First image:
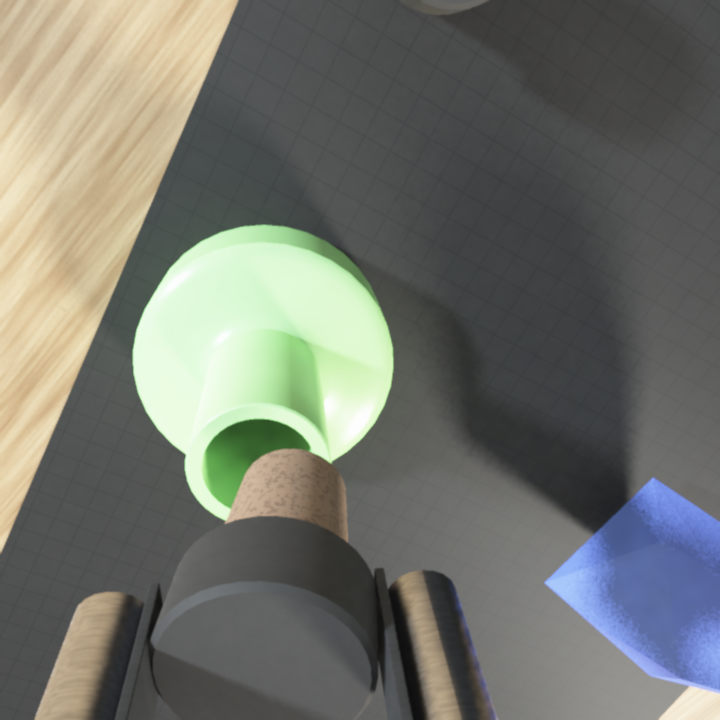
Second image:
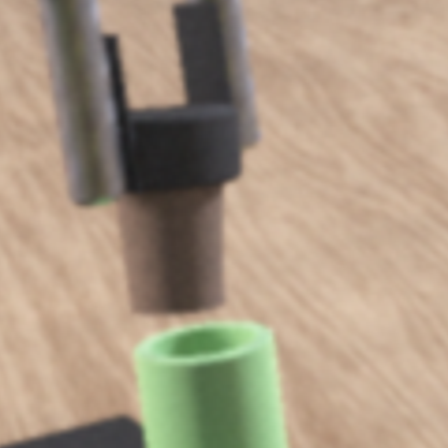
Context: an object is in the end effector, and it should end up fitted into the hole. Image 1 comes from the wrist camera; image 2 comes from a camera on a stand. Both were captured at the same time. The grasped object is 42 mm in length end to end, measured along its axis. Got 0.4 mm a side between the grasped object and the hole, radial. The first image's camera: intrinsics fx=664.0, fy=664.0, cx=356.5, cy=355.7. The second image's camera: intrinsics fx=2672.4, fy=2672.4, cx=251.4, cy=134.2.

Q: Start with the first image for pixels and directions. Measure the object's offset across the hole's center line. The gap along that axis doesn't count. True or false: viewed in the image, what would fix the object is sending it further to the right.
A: False

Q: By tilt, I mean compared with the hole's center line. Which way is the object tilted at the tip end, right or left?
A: Right

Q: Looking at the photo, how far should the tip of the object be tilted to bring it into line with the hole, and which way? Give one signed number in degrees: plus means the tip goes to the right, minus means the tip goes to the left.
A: -6°

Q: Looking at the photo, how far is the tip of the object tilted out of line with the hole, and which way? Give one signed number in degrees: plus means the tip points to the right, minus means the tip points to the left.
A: 6°

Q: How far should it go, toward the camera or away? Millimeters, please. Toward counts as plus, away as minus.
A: -1 mm

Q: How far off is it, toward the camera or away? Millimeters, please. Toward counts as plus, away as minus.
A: +1 mm
